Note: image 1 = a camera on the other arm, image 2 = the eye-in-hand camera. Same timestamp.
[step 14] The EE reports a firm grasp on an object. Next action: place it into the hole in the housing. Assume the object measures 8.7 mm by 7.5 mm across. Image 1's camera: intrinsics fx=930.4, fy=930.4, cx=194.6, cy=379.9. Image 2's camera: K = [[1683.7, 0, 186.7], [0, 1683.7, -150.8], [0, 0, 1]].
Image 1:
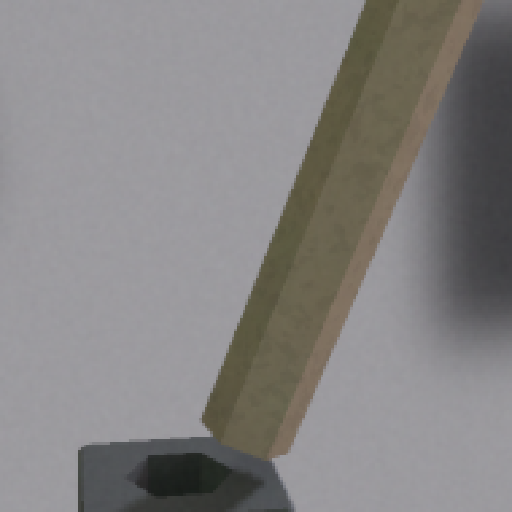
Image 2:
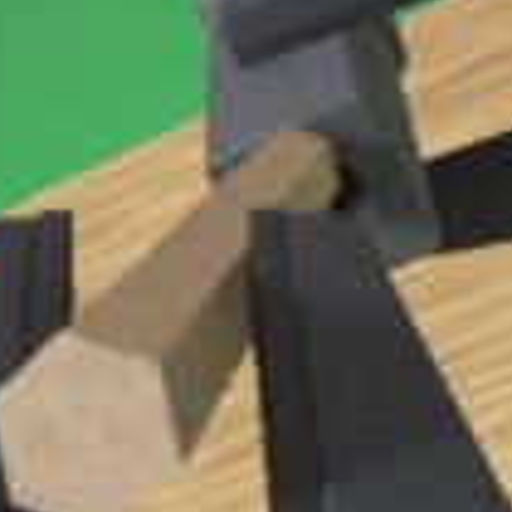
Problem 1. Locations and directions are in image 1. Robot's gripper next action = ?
Swing the object's back end 21.2 degrees to the left, pivoting on its leading end. Twist it 12.2 degrees anticlockwise, as seen from its back end. Move the object 6.0 mm to the left and 1.1 mm nearer to the camera. Then slide it straight in.
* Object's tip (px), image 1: (244,437)
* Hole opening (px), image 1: (179,473)
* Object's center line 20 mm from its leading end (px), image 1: (328,232)
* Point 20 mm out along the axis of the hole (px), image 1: (173,259)
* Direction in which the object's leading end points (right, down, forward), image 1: [-0.34, 0.89, 0.30]
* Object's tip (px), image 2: (293,171)
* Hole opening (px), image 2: (324,207)
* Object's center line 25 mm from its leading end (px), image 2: (260,213)
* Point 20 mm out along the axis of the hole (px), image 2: (339,323)
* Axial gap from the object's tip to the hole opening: 3.1 mm
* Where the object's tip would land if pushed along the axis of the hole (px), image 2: (292,156)
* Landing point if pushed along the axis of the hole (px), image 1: (244,467)
